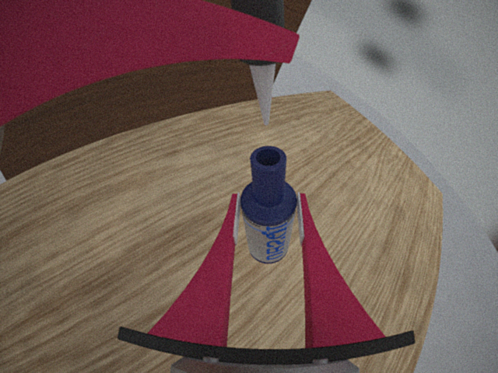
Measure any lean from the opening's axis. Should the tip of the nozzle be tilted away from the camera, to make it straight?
No
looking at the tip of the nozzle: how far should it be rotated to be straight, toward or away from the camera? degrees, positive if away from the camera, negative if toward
-2°
